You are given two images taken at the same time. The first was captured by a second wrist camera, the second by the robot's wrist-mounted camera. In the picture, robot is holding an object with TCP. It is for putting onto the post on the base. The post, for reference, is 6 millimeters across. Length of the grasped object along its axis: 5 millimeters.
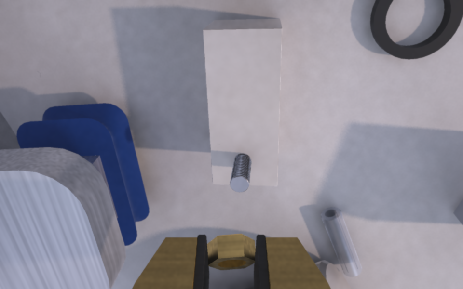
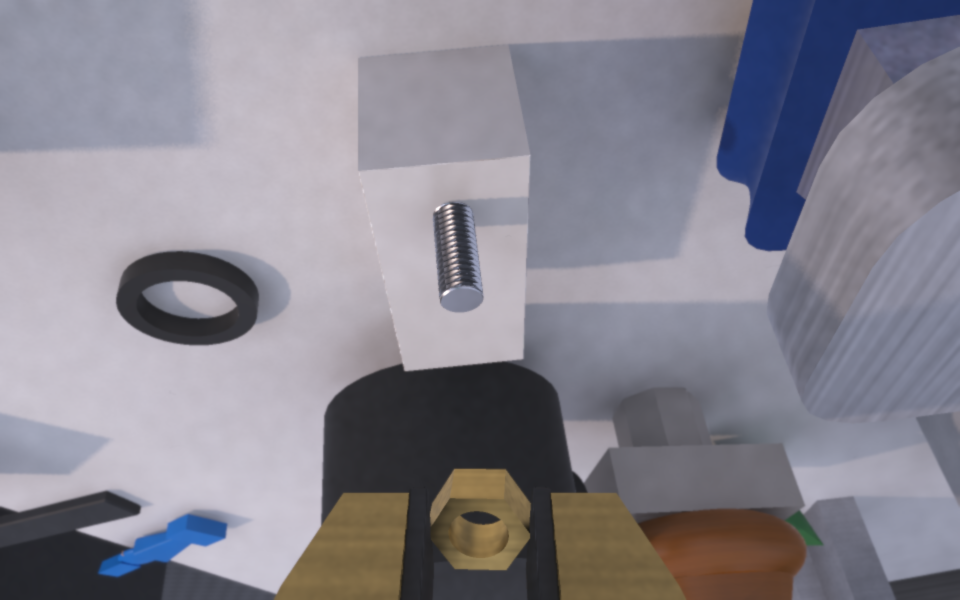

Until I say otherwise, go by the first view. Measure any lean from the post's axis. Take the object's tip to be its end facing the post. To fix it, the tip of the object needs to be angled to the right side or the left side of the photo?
It needs to be angled to the right side.
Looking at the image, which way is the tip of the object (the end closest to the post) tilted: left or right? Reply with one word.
left
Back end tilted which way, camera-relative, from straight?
Away from the camera.
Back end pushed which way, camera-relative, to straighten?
Toward the camera.
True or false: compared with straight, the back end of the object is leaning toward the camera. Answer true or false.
false
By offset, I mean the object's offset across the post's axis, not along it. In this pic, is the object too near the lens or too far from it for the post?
Too near
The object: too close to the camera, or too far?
Too close
